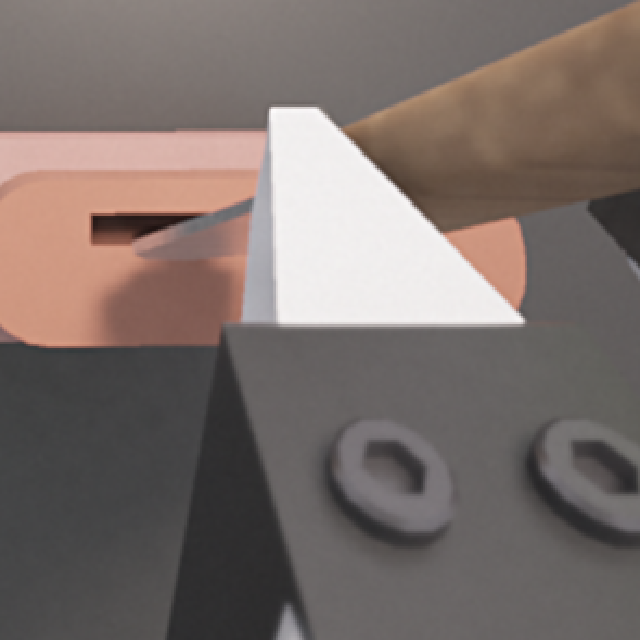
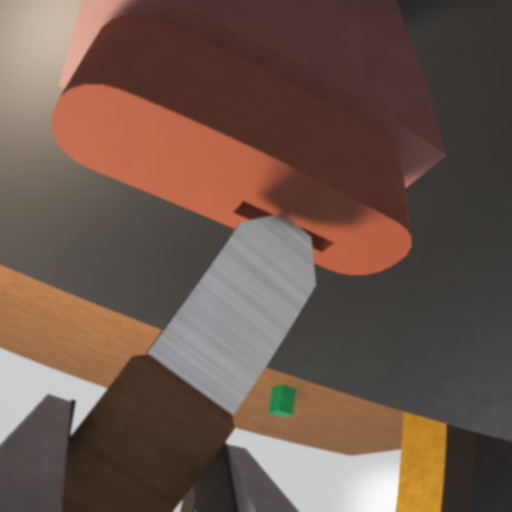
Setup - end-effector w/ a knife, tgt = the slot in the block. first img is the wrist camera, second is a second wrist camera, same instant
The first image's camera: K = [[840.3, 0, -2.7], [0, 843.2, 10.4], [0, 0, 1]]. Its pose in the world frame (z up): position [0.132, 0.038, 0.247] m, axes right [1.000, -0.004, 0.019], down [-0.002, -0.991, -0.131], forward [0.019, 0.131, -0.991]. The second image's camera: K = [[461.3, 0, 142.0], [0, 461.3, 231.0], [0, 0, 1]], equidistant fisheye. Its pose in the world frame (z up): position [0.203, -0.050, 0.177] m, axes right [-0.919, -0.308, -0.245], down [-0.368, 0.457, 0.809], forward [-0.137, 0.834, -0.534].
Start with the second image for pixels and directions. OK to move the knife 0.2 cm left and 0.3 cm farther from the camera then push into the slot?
Not yet. Tilt the knife's tail end 24° right and 6° closer to the camera, pivoting on its tip. Then make that move, and slide it straight in.
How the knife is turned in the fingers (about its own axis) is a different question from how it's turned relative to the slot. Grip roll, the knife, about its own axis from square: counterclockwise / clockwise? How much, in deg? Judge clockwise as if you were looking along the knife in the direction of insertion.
3° counterclockwise
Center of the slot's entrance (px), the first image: [169, 229]
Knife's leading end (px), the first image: [170, 257]
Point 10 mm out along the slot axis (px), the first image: [185, 237]
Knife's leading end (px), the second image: [296, 225]
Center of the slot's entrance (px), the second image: [285, 228]
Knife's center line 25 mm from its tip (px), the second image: [233, 322]
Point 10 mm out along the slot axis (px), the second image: [281, 266]
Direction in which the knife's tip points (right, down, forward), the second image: [0.59, -0.75, 0.28]
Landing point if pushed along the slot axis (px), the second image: [296, 220]
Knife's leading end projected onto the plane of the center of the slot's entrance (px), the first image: [168, 255]
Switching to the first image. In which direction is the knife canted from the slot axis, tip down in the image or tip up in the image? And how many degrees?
17° down
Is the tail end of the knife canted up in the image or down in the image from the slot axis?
Up
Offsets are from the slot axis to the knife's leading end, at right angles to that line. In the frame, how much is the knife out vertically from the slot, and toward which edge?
4 mm, toward the bottom edge
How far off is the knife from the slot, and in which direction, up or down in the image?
4 mm down
